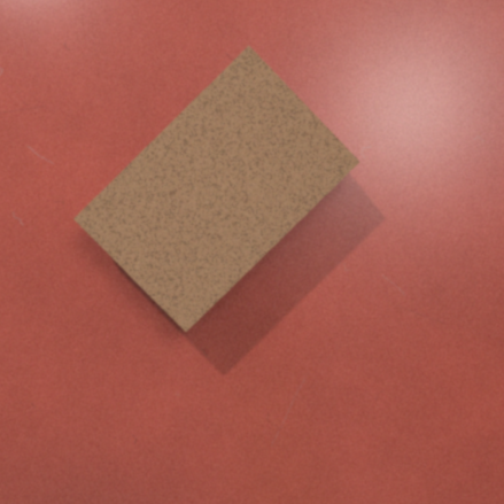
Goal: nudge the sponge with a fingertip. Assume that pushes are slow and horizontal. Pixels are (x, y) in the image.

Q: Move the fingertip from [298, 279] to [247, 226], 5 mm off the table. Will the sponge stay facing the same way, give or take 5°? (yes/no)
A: yes
